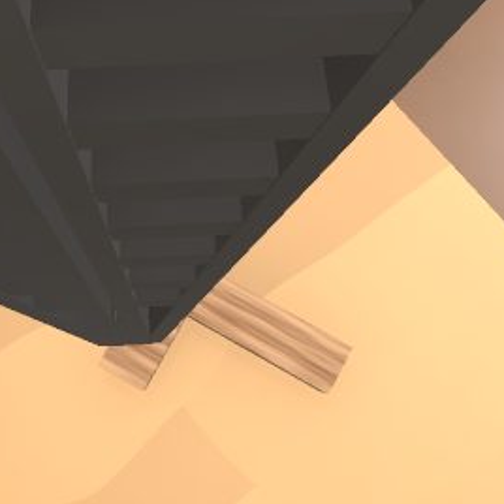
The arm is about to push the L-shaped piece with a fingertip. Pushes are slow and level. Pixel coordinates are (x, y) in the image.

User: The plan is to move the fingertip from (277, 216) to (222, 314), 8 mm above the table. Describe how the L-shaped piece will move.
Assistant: It slides along with almost no turn.
